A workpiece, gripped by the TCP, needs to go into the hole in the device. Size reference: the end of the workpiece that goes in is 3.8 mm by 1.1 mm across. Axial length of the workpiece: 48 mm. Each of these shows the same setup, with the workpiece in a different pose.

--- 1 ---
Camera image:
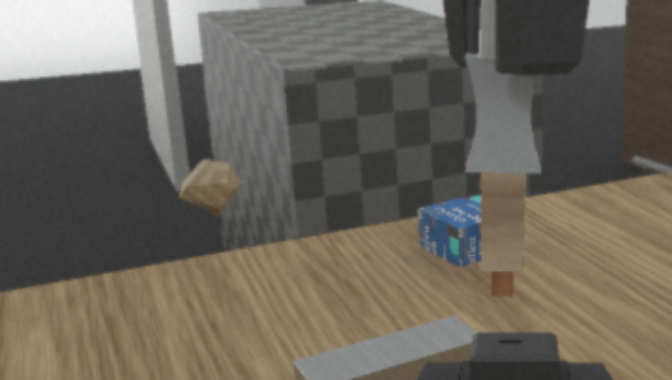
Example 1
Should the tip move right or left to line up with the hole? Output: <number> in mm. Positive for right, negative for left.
1.4
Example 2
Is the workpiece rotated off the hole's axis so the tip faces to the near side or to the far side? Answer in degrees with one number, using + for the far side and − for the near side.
5.4
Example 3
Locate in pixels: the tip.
[502, 295]
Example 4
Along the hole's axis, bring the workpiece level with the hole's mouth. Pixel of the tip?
[502, 347]
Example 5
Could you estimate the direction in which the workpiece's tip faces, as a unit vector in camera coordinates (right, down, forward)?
[-0.01, 0.96, 0.27]

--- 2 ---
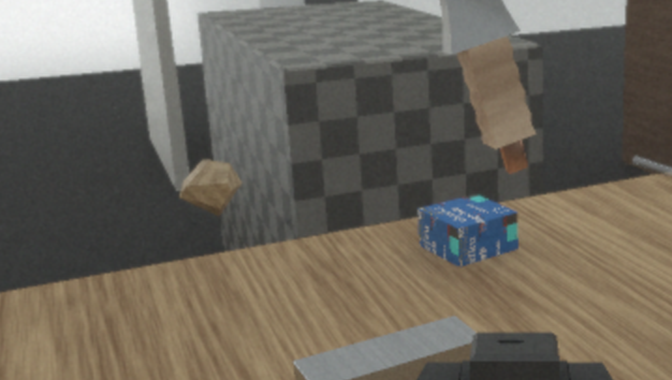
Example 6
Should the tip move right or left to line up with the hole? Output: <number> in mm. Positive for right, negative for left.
-1.2
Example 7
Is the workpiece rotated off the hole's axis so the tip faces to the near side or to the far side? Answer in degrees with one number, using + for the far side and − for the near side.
7.2
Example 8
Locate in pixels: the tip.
[518, 169]
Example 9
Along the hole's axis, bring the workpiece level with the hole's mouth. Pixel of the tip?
[518, 343]
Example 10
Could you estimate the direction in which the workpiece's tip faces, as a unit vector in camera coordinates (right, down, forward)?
[0.26, 0.92, 0.29]

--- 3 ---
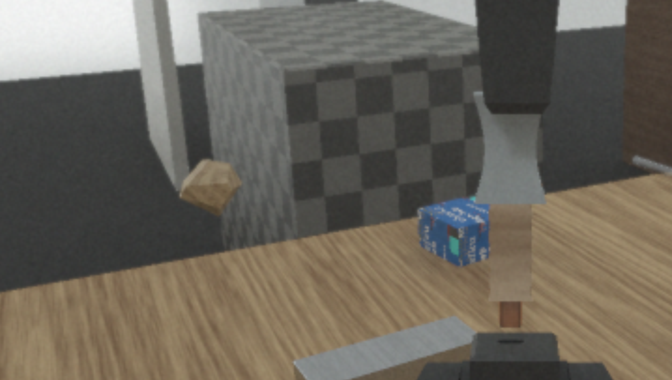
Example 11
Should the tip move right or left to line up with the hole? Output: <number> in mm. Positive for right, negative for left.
0.0
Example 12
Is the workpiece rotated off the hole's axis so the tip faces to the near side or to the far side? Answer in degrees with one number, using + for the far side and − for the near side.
0.0
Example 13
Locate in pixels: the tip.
[510, 326]
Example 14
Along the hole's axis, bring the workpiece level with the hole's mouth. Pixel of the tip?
[510, 341]
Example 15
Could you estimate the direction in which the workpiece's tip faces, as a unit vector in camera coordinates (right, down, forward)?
[0.00, 0.98, 0.18]

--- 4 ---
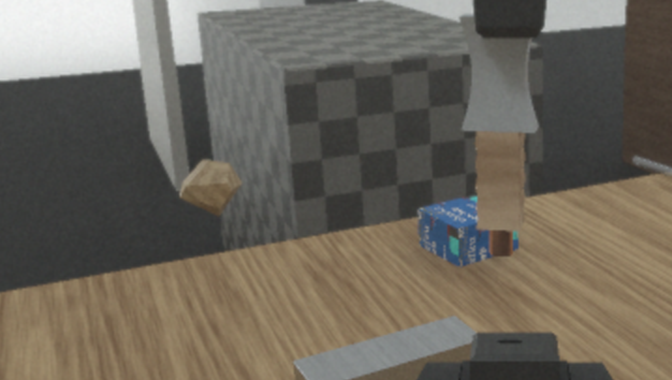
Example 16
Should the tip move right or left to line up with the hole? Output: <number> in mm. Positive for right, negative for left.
1.5
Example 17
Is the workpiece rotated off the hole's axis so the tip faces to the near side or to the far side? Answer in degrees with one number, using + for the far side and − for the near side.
5.4
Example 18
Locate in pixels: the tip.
[501, 255]
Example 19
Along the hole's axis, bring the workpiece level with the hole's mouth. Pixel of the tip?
[501, 341]
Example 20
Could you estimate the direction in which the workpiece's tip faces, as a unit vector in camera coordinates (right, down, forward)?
[0.00, 0.96, 0.27]

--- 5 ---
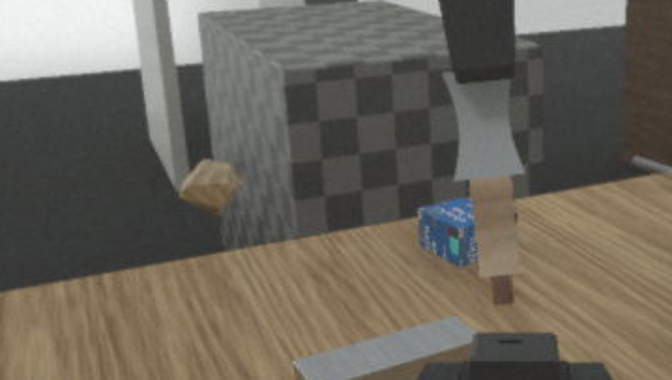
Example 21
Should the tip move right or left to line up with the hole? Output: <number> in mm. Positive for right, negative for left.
1.0
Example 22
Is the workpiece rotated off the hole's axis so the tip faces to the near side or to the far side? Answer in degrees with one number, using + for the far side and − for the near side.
-6.9
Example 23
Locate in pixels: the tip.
[504, 304]
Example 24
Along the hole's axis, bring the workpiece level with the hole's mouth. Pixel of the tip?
[504, 341]
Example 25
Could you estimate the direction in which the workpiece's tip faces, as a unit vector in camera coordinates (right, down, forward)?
[0.11, 0.99, 0.06]

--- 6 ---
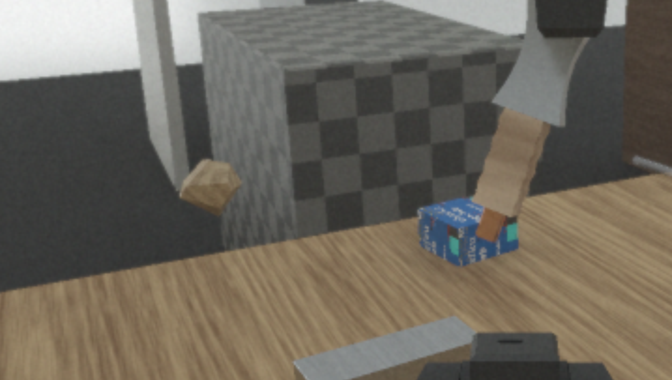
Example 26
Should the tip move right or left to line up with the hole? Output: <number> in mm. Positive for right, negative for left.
4.0
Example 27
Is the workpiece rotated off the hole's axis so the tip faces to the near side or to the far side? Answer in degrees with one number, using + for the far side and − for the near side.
-1.7
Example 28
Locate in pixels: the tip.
[485, 238]
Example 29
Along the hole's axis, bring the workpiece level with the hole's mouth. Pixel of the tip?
[486, 343]
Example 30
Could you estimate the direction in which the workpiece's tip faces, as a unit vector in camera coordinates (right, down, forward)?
[-0.32, 0.94, 0.13]

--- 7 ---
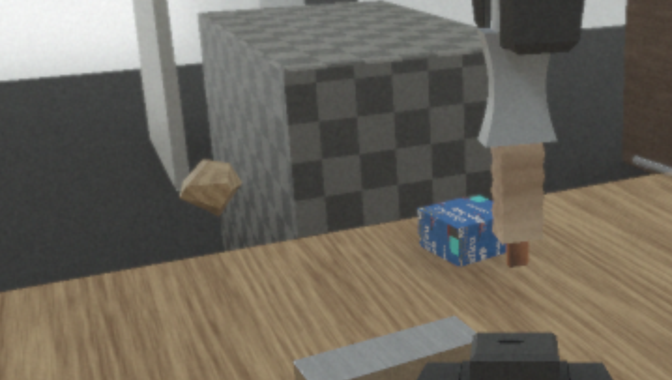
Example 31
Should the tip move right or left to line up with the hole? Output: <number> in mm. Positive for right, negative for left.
-1.2
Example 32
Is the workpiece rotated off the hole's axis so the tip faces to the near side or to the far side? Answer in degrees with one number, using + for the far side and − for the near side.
7.3
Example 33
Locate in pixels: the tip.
[517, 265]
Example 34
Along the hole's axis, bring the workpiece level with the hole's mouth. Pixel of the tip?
[517, 340]
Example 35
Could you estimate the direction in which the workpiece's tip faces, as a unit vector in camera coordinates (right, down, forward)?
[0.00, 0.95, 0.30]

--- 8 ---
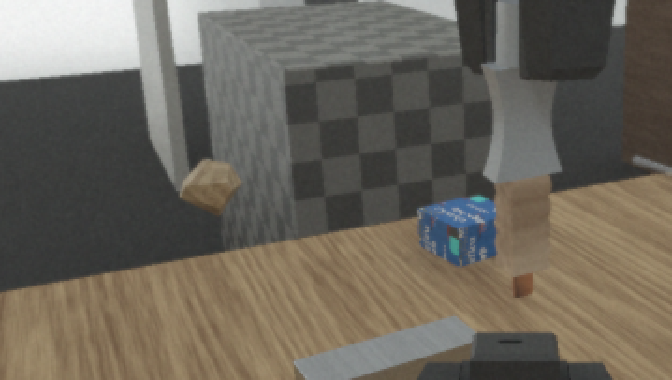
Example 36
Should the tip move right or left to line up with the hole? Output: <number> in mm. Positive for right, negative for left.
-2.0
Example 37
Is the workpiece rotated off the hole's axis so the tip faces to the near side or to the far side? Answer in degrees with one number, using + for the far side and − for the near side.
9.7
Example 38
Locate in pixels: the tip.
[522, 294]
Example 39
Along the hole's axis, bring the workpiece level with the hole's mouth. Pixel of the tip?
[522, 343]
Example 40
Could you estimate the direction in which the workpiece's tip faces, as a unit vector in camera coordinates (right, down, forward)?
[0.00, 0.94, 0.34]
